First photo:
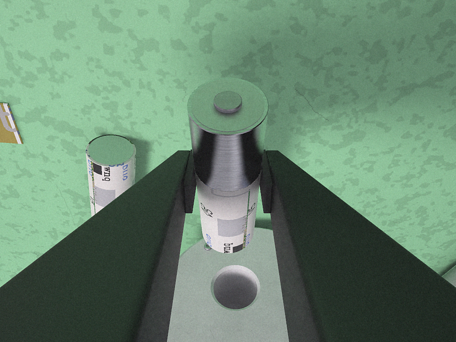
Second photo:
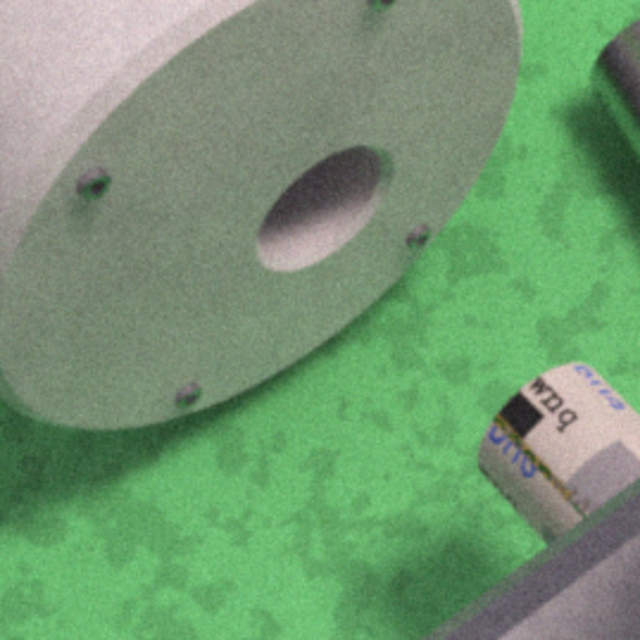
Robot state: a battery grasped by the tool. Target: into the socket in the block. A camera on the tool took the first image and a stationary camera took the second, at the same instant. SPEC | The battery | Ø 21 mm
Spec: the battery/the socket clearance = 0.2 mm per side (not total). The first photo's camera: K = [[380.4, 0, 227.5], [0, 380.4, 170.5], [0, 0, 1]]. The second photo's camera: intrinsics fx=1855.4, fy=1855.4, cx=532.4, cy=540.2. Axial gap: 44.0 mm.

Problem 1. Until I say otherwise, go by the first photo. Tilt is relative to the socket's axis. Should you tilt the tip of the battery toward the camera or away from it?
toward
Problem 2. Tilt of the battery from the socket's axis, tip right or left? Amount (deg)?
Left, 0.1°
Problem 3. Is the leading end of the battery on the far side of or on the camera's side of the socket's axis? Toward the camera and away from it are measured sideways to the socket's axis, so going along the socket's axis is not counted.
Far side
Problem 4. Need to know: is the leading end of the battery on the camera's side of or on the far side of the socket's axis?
Far side
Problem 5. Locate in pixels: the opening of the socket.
(235, 286)
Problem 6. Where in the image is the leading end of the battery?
(228, 229)
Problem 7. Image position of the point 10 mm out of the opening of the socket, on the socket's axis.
(235, 276)
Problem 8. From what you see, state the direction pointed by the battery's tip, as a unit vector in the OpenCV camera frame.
[0.00, 0.59, 0.81]
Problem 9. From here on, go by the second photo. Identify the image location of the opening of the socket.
(326, 209)
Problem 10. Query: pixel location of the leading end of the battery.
(537, 421)
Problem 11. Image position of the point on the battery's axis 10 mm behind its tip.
(582, 469)
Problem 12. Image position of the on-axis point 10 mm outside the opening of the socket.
(367, 258)
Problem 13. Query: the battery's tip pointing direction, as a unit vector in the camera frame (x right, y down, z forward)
[-0.61, -0.67, 0.43]
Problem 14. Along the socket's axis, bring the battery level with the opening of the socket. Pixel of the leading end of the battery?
(347, 201)
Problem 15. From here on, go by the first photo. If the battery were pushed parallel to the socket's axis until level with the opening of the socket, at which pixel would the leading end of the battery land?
(228, 283)
